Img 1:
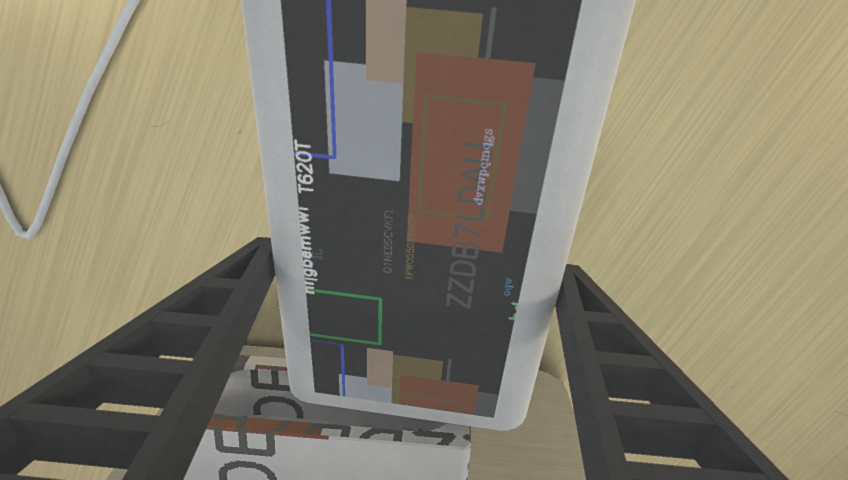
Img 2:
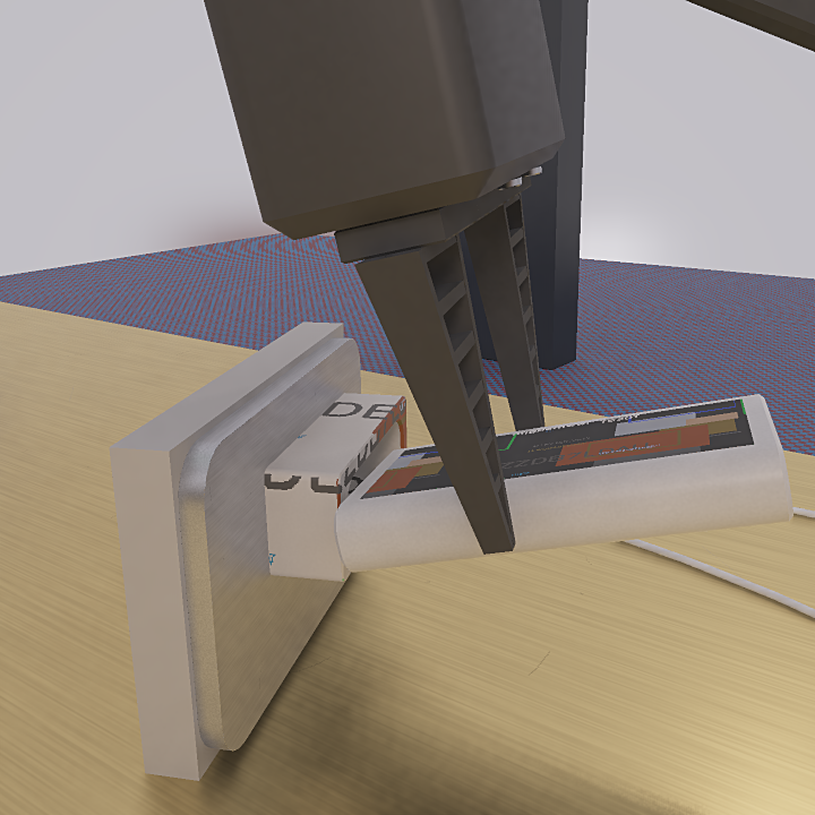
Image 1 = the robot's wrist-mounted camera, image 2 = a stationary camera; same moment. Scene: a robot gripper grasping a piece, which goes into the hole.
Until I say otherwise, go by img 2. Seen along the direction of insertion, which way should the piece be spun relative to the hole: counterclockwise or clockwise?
It should be spun counterclockwise.
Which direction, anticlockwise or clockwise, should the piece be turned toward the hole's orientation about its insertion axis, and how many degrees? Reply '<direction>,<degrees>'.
anticlockwise,3
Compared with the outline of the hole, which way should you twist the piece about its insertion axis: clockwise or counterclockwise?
Twist it counterclockwise.
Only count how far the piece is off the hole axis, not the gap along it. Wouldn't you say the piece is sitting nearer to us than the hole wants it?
Yes
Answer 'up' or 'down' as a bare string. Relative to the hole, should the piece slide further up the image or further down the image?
up
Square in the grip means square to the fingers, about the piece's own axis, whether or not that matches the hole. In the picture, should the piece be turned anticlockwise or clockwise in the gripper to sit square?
anticlockwise
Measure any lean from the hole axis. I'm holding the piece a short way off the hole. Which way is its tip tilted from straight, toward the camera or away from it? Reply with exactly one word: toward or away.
away
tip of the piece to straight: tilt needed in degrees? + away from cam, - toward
-6°
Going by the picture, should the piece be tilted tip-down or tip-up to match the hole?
tip-up
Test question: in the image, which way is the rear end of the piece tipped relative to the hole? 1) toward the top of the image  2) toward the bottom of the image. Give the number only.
1
